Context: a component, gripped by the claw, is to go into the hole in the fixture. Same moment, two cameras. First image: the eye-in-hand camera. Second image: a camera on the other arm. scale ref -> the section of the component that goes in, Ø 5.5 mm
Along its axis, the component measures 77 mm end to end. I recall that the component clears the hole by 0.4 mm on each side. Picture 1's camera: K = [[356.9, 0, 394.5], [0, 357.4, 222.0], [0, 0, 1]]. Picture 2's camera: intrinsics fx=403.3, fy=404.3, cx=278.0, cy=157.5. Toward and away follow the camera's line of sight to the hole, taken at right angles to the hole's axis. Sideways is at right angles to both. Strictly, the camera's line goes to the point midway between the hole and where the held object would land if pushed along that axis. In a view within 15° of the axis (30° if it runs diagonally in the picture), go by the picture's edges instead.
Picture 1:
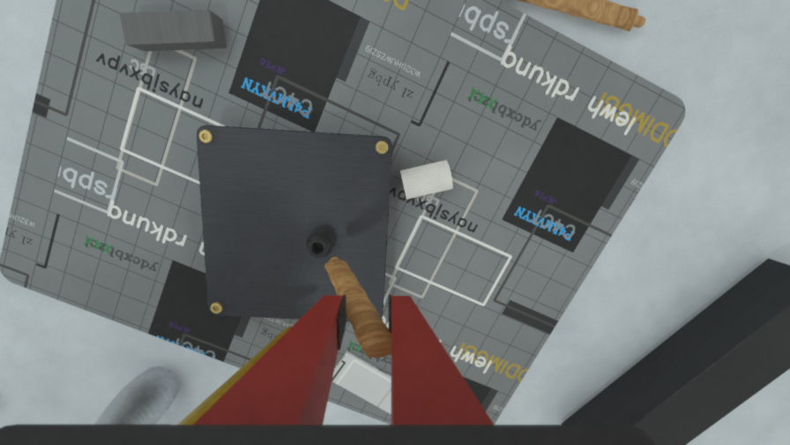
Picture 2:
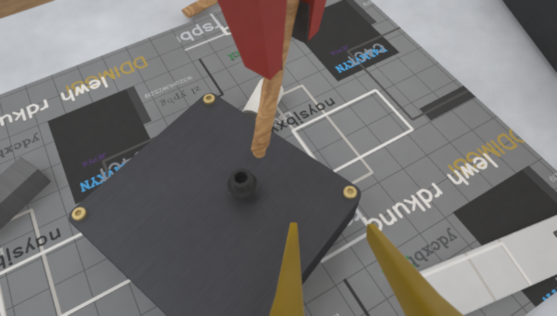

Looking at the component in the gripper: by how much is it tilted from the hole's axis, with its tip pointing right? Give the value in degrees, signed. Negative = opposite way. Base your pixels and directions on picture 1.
-16
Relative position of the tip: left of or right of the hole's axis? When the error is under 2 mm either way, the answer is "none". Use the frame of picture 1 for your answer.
right
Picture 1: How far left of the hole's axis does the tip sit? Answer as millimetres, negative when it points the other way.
-10.6
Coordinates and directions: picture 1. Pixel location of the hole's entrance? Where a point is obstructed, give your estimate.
(317, 248)
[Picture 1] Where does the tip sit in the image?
(334, 261)
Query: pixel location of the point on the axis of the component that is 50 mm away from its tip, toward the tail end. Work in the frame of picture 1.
(358, 307)
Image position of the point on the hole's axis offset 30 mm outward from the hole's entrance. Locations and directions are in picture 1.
(303, 269)
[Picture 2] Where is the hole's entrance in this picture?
(240, 177)
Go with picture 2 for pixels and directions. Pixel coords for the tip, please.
(258, 154)
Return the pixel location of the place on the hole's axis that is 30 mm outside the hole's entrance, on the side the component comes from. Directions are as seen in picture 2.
(233, 141)
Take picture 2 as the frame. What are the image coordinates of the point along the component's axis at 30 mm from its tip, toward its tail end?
(268, 100)
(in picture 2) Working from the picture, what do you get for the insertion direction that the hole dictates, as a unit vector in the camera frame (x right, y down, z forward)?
[0.02, 0.52, 0.85]
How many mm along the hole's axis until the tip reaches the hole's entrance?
9.9 mm
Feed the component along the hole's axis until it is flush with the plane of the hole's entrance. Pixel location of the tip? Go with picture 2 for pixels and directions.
(260, 165)
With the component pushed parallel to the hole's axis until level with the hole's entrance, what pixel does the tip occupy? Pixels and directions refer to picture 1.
(337, 255)
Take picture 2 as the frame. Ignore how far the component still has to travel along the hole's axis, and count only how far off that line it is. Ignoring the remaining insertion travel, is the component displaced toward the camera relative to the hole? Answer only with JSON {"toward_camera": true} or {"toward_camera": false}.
{"toward_camera": false}
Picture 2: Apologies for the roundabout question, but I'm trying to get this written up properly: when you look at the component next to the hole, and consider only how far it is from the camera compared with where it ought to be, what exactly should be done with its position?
Move it closer to the camera
